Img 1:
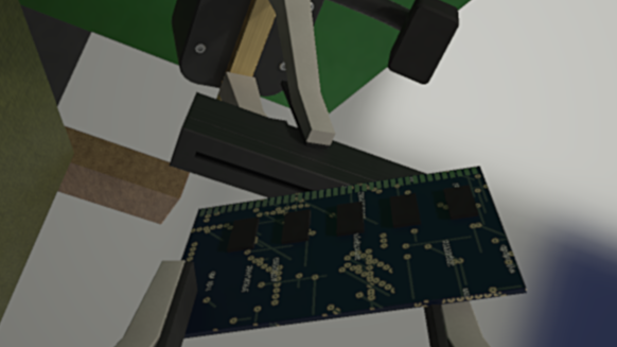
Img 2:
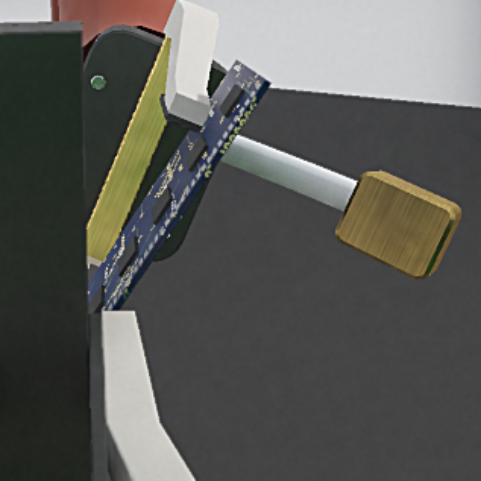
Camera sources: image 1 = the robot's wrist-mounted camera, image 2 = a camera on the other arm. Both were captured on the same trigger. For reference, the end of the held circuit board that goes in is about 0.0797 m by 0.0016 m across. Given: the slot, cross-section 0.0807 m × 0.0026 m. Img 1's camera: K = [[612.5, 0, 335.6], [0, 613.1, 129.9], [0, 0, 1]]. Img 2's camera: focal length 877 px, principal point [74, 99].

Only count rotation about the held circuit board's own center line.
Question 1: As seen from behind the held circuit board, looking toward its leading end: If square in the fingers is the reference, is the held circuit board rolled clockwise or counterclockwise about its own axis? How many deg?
Counterclockwise, 10 deg
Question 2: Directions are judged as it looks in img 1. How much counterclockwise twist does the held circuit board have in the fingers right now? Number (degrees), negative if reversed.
10
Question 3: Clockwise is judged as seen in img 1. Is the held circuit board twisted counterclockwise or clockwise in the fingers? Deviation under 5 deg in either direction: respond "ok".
Counterclockwise
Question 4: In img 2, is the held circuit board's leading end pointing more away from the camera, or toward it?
Toward
